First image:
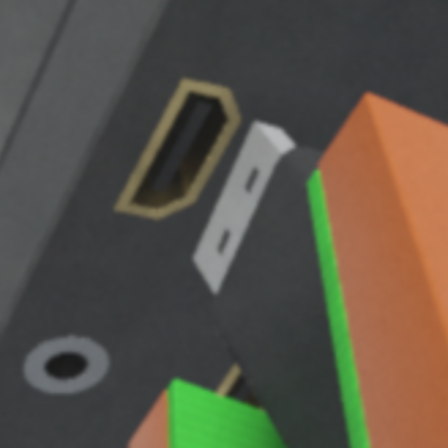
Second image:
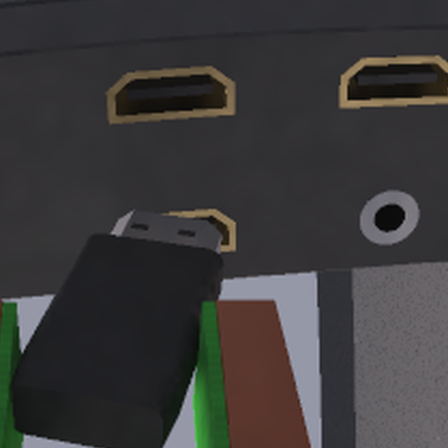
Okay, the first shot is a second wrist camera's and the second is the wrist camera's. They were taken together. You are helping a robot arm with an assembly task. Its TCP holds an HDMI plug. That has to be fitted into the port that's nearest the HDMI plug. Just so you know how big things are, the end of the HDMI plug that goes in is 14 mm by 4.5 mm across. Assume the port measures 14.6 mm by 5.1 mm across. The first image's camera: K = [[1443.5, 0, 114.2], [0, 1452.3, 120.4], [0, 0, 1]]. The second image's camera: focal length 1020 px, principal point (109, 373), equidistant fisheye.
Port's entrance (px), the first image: (182, 154)
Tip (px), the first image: (244, 196)
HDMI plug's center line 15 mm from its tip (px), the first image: (304, 276)
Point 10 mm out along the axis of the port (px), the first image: (200, 230)
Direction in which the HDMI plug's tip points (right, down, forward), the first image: [-0.24, -0.38, 0.89]
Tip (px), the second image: (170, 228)
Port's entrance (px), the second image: (177, 233)
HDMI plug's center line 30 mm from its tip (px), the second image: (109, 363)
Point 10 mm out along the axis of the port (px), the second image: (185, 272)
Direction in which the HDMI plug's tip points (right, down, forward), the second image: [0.27, -0.61, 0.75]
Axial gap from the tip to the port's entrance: 5.9 mm
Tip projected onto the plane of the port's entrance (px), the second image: (165, 207)
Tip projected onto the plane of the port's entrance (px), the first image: (232, 152)

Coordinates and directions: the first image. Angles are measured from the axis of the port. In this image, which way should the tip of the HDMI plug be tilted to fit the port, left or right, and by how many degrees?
Right, 11 degrees

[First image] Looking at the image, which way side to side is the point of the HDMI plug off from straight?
Left

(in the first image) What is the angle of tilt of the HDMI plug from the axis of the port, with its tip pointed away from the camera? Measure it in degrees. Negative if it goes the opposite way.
15

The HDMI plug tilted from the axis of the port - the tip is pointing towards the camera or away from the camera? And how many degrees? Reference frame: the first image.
Away, 15 deg

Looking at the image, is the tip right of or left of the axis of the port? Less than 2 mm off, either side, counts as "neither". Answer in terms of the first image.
Right

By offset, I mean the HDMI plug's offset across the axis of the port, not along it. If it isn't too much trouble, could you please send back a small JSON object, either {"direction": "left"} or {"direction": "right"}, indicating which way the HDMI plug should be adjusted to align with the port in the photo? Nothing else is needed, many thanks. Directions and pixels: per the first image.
{"direction": "left"}

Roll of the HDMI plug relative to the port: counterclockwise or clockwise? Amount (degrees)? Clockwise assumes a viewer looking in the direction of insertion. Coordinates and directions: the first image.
Clockwise, 4 deg

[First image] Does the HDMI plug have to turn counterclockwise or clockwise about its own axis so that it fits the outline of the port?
Counterclockwise

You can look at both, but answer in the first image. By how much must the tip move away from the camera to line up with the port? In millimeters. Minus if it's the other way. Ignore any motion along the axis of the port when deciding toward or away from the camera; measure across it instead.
-1.3

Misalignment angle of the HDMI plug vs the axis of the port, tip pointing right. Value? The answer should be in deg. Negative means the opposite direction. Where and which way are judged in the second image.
18

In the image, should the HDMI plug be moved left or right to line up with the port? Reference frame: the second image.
Right

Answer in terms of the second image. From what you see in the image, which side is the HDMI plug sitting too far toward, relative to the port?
The left
